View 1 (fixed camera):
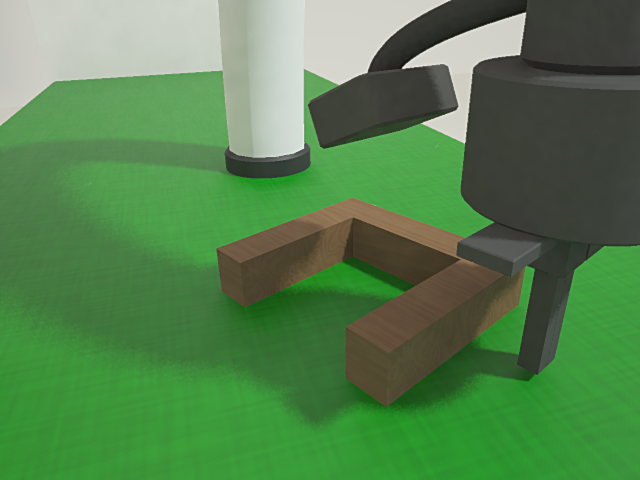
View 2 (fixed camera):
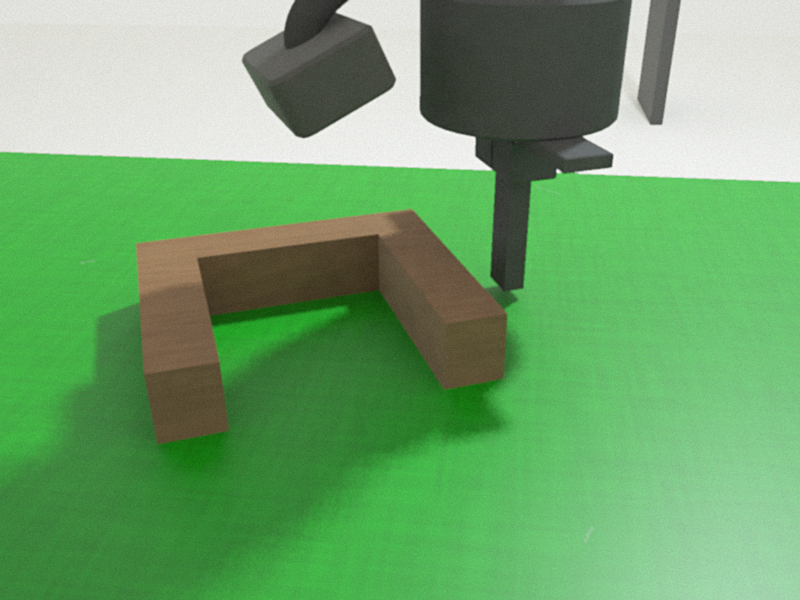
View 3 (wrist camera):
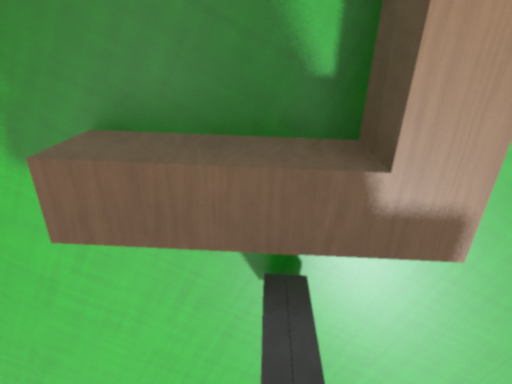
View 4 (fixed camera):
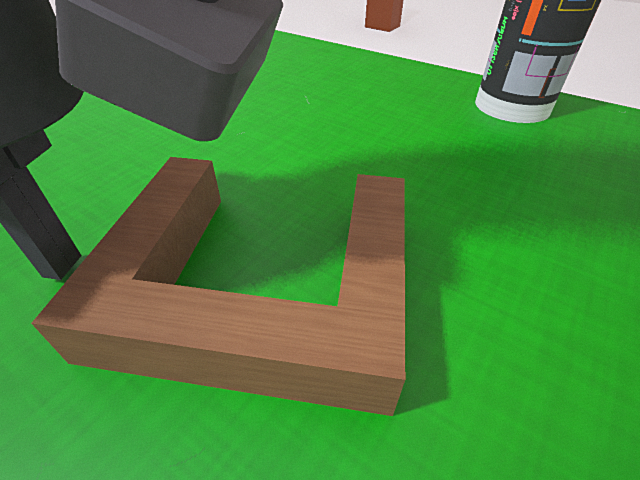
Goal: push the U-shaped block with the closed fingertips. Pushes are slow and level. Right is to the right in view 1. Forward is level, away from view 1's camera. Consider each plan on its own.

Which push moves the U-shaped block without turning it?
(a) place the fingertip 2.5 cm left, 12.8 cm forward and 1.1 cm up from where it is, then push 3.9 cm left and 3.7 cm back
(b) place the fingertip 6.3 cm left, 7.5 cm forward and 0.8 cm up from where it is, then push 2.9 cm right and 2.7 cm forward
(b)
